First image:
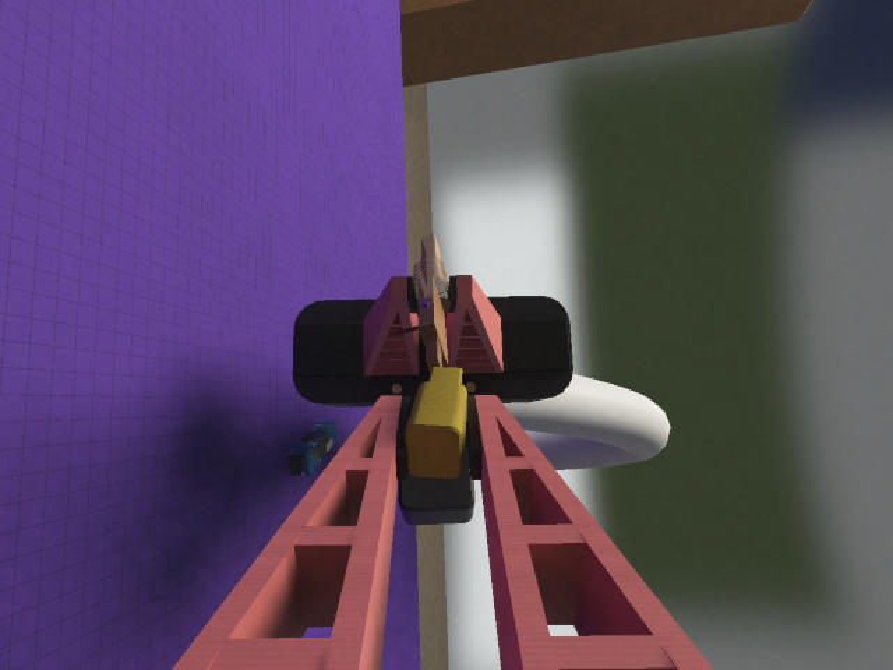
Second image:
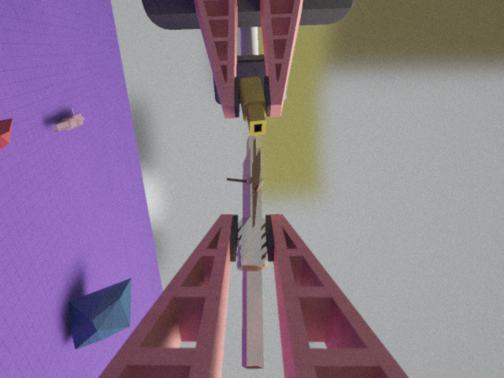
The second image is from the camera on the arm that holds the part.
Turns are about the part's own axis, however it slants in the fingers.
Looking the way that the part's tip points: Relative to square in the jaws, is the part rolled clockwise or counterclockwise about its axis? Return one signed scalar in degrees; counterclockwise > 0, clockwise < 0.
-15
